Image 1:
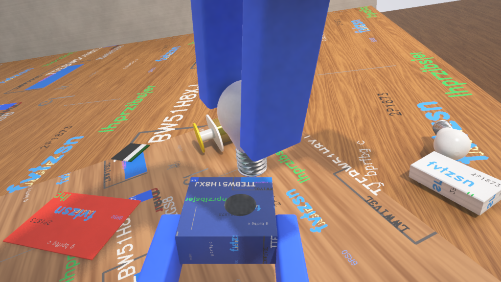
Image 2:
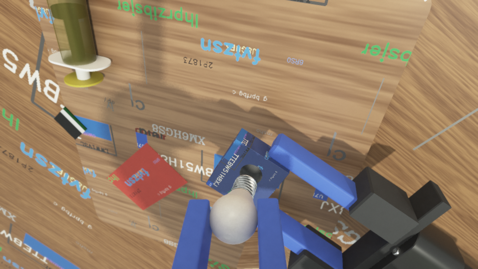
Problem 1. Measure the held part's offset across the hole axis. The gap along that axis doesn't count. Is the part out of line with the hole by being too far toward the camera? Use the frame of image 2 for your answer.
Yes
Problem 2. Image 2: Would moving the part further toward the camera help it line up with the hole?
No
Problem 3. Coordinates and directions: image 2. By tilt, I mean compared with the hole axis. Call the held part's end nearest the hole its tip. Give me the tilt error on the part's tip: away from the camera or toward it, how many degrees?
Toward the camera, 3.6°
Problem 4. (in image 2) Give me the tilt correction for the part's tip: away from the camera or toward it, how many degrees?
Away from the camera, 3.6°
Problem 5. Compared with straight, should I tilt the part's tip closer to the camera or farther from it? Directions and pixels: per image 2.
Farther from the camera.
